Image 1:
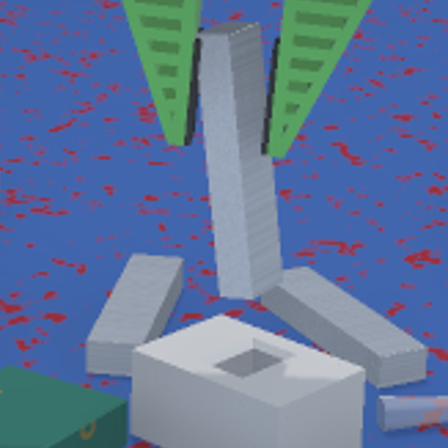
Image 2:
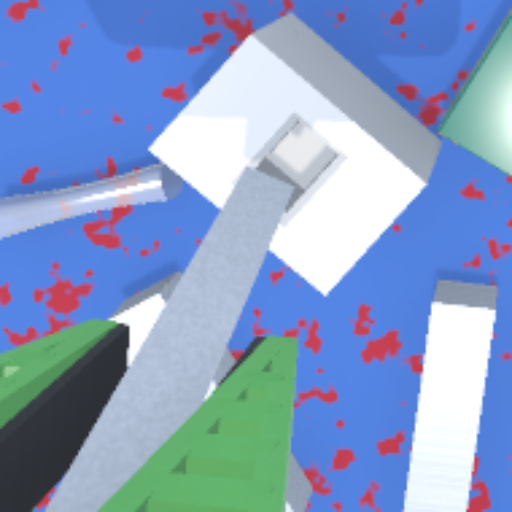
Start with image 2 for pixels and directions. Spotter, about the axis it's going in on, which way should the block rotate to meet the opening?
Clockwise
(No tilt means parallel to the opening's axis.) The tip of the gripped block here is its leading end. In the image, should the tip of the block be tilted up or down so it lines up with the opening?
down
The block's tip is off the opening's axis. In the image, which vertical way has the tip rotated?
Up
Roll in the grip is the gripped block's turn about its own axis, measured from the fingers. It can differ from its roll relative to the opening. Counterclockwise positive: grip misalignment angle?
-26.9°
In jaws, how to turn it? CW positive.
-26.9°
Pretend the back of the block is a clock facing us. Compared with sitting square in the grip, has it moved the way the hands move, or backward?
It has moved the way the hands move, 26.9°.
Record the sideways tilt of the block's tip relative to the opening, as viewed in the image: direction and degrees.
Left, 7.2°
